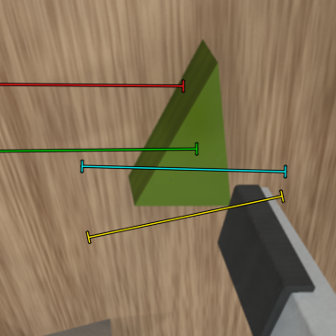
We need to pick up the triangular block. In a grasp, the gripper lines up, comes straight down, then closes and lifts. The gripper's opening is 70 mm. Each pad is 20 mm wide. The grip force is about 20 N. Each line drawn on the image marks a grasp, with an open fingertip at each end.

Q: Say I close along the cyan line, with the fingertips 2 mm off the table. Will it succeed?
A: Yes.
